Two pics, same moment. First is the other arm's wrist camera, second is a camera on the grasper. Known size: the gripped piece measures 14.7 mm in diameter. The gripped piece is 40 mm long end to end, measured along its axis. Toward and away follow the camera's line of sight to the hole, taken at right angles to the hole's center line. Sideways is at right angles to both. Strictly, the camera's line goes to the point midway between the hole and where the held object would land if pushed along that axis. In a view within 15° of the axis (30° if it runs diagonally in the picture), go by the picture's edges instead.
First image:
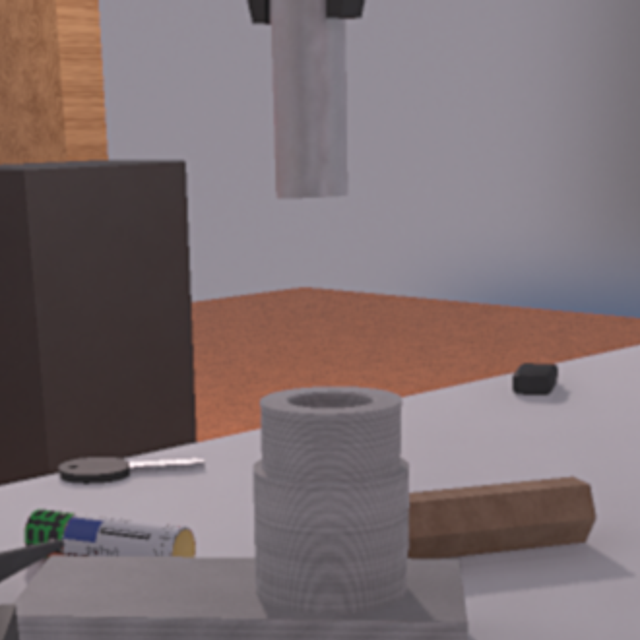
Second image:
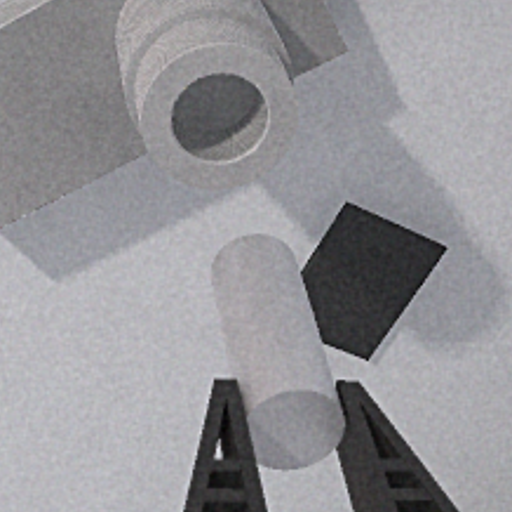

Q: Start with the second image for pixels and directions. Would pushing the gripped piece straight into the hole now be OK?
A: Not yet. Shift the gripped piece 2.3 mm to the right and 7.0 mm toward the viewer. Then push it straight in.
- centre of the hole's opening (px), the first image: [330, 399]
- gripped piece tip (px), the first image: [311, 196]
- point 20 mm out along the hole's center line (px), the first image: [330, 306]
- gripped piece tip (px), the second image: [254, 271]
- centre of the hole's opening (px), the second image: [220, 119]
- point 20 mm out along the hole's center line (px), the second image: [236, 168]
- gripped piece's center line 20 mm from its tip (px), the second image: [272, 344]
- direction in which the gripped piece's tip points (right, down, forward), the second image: [0.03, -0.57, 0.82]
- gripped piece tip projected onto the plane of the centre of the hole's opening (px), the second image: [218, 153]
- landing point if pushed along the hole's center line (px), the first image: [313, 405]
